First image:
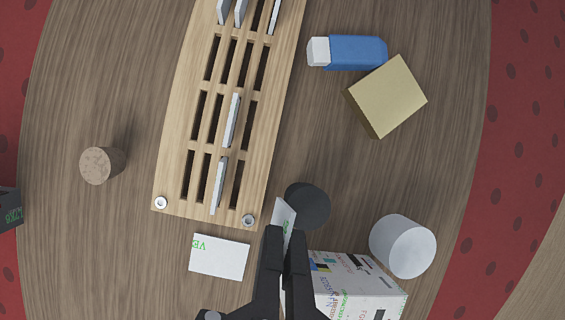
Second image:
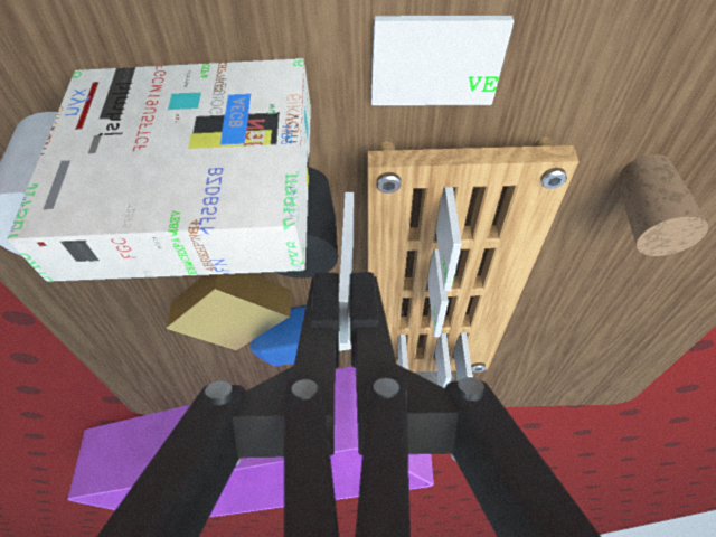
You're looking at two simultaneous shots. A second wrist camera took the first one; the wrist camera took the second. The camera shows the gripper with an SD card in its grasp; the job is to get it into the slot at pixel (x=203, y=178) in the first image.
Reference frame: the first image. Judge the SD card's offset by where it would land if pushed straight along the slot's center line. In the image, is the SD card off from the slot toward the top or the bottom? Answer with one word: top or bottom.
bottom

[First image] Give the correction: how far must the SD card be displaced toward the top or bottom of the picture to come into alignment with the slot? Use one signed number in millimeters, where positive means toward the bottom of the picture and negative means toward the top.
-19.8 mm

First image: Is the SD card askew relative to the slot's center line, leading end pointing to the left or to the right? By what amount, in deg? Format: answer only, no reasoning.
left, 3.8°

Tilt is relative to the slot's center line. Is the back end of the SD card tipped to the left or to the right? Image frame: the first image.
right

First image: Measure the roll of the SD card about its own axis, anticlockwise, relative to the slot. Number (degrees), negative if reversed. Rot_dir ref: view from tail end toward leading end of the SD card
-1.7

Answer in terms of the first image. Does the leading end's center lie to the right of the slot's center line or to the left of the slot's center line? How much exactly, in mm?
right, 34.0 mm

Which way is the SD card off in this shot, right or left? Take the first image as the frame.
It's off to the right.

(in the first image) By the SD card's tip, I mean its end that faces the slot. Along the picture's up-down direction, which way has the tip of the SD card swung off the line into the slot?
Downward

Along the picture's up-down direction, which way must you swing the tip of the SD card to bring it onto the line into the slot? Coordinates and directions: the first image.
Upward

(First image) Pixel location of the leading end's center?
(273,220)

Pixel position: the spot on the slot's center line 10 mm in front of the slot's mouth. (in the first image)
(200,181)

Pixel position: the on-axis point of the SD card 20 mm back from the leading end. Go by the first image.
(280,233)

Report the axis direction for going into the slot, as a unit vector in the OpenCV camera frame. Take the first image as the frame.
[-0.12, -0.09, 0.99]

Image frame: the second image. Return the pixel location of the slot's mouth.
(472,216)

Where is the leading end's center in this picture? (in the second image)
(349,219)

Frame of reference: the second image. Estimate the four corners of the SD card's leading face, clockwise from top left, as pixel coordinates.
(345,191), (353,191), (352,243), (345,243)

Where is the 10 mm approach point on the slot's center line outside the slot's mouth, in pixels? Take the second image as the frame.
(477,242)

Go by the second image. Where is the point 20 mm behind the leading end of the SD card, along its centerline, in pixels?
(345,282)

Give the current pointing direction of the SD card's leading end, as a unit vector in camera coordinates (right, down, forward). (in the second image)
[0.04, -0.85, 0.52]

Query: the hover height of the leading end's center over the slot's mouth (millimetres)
9.8 mm

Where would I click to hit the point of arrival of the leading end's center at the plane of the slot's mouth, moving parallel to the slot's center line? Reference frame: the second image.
(348,192)

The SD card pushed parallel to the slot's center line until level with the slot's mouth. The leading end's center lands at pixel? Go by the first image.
(271,215)
